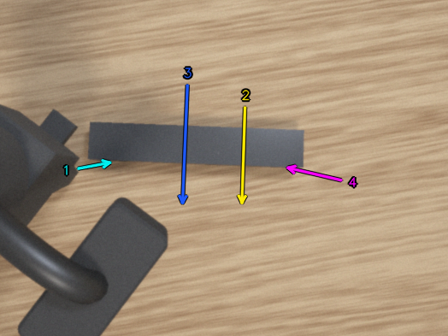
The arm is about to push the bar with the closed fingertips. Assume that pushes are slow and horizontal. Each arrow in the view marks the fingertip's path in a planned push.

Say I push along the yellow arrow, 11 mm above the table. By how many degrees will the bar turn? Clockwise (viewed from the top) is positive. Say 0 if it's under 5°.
39
